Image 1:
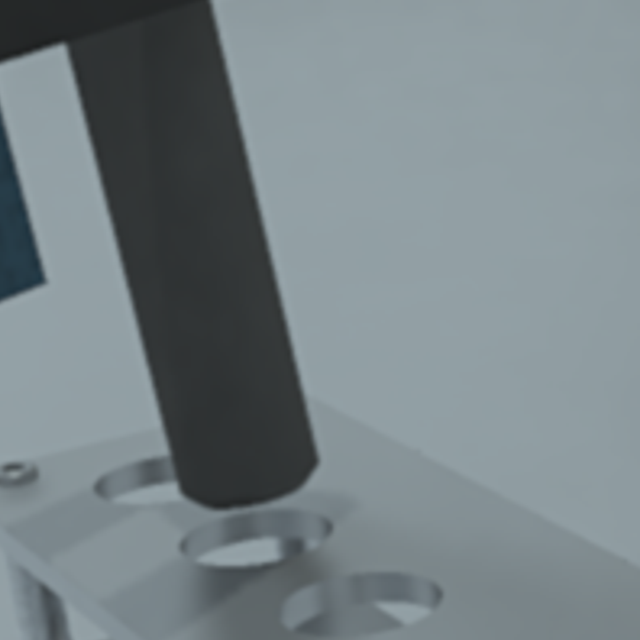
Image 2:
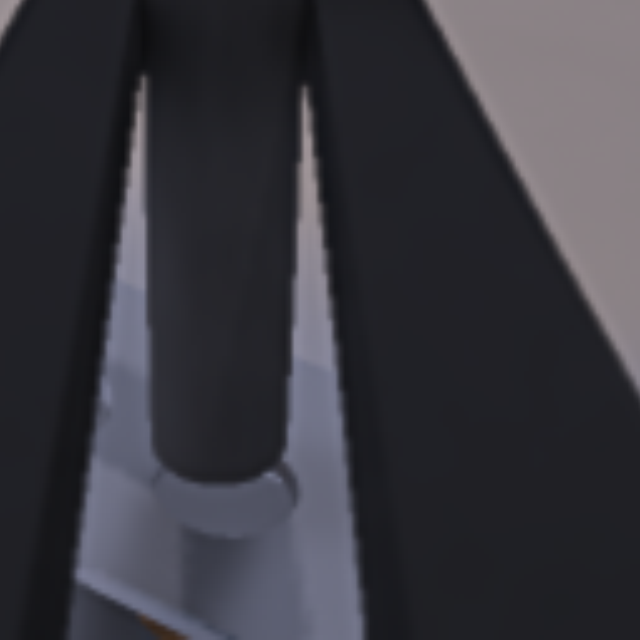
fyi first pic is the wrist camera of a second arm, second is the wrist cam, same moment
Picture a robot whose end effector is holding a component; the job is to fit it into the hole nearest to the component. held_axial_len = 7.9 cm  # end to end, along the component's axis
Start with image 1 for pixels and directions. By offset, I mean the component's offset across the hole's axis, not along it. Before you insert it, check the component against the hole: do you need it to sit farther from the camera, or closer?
Closer
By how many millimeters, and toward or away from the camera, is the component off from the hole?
2.4 mm away from the camera.
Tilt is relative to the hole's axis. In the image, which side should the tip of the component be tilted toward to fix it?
Left
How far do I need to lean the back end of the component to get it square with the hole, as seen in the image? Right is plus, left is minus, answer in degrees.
5°
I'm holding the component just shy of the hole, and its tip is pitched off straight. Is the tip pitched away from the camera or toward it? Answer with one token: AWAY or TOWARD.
TOWARD
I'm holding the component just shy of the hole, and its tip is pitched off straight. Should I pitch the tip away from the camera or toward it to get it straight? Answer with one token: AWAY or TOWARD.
AWAY
